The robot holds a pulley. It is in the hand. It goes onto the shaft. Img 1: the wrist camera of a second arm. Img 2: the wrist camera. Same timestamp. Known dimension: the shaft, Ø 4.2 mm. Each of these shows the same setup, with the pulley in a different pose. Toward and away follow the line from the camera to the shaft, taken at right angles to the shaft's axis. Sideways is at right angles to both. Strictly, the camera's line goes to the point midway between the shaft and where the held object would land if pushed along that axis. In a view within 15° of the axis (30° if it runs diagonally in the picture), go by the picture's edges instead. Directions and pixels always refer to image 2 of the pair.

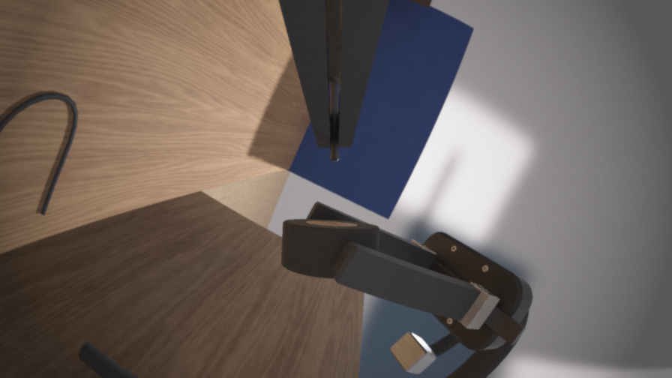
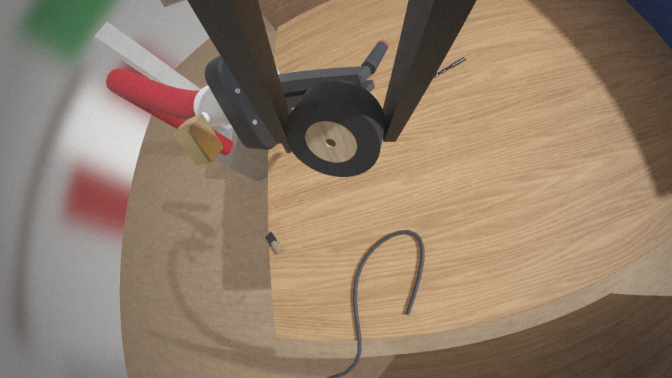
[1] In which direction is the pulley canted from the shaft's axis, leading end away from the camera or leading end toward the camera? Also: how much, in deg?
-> 1.4° toward

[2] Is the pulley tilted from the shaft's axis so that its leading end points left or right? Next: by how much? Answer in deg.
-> 3.9° left

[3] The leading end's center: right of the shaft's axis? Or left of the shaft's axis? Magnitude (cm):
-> 0.1 cm right

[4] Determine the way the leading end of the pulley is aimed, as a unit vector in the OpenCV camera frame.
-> [0.26, -0.76, 0.60]

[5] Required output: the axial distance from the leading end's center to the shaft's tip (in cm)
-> 3.0

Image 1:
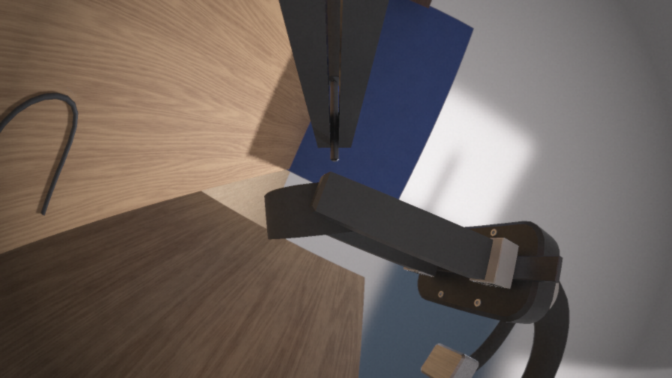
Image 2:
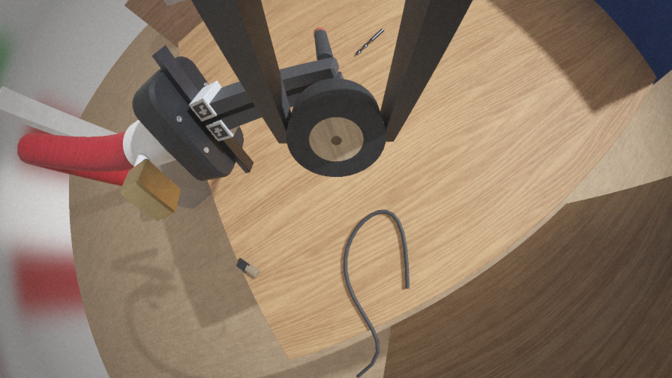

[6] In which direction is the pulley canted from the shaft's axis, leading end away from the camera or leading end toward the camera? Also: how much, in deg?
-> 5.6° away

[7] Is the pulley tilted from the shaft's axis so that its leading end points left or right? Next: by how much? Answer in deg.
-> 4.6° right

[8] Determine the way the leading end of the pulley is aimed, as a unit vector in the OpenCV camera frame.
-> [-0.01, -0.72, 0.69]

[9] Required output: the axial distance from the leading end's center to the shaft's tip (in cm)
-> 1.5

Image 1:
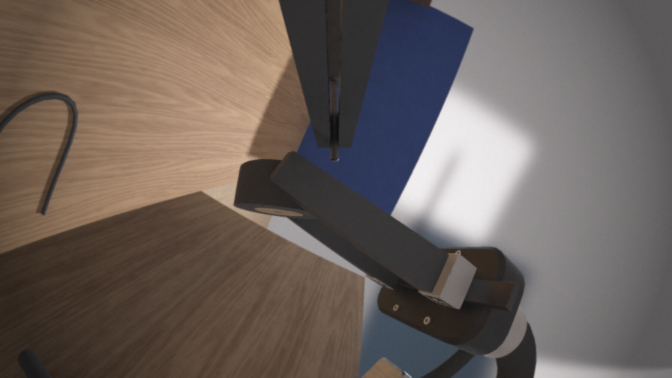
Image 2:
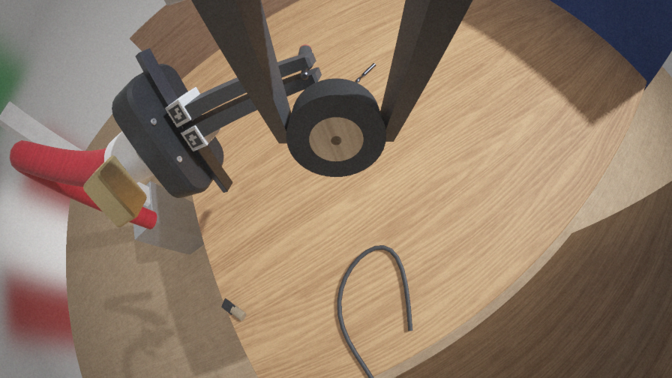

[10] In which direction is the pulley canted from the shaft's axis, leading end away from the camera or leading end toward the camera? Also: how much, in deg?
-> 6.8° toward

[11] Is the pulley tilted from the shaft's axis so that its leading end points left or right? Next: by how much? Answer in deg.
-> 6.7° right

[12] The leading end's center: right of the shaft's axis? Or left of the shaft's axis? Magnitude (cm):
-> 1.2 cm right

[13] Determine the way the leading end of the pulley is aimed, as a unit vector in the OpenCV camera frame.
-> [-0.01, -0.72, 0.69]

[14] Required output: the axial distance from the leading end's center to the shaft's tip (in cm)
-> 0.5

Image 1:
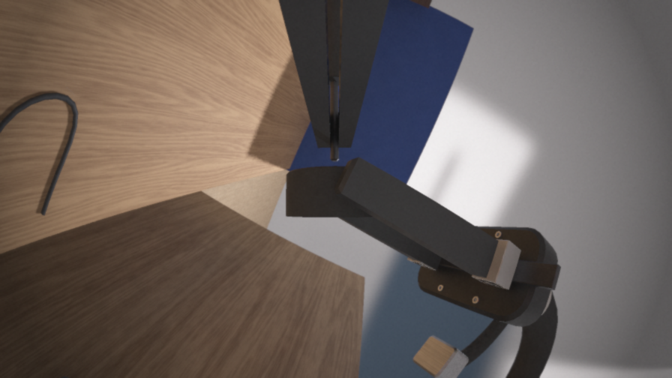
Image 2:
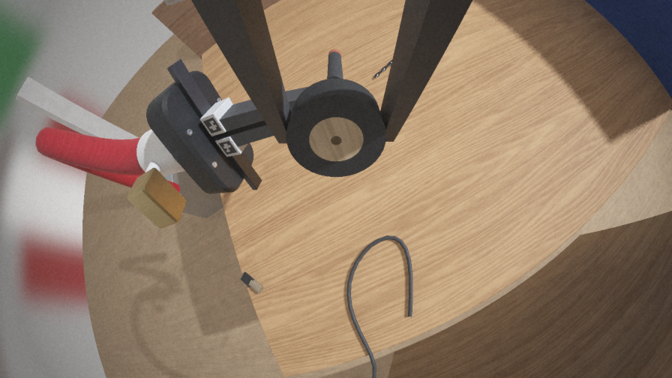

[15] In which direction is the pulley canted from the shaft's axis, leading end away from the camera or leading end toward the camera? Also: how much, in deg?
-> 0.0°

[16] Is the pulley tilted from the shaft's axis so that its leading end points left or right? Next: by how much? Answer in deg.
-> 0.0°

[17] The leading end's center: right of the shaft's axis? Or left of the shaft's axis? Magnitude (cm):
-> 0.0 cm

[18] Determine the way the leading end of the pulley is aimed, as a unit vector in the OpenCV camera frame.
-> [-0.01, -0.72, 0.69]

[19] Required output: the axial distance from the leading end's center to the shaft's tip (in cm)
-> 0.7
